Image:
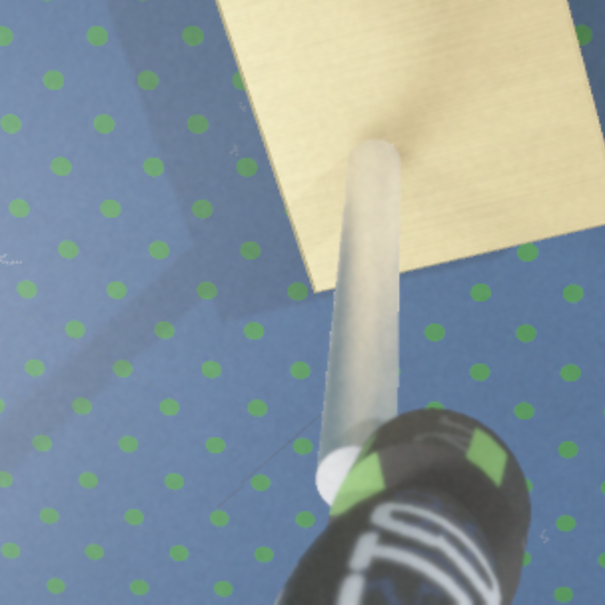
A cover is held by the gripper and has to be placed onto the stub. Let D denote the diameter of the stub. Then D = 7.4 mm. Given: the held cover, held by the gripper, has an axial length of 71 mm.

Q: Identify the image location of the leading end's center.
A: (439, 501)

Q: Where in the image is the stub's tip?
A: (356, 480)

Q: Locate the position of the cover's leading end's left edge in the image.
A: (350, 491)

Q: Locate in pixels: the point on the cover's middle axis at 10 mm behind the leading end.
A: (420, 551)

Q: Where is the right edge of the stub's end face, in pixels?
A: (396, 481)

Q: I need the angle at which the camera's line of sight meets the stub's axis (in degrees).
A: 40.9

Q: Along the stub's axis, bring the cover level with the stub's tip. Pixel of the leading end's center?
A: (438, 476)

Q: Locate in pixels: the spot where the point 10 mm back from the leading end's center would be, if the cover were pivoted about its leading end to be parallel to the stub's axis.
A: (442, 592)

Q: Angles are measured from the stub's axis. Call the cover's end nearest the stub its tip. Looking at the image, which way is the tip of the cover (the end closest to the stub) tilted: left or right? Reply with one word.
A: right

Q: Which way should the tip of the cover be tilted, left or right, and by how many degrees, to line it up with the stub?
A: Left, 10.2 degrees

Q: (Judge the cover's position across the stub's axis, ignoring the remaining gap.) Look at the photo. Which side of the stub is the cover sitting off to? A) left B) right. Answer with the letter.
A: B

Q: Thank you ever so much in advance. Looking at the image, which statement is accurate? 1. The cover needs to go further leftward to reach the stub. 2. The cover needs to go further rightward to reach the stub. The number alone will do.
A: 1

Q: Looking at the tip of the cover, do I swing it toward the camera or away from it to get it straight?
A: Toward

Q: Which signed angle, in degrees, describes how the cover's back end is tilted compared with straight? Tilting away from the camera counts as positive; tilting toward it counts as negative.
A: -19.3°
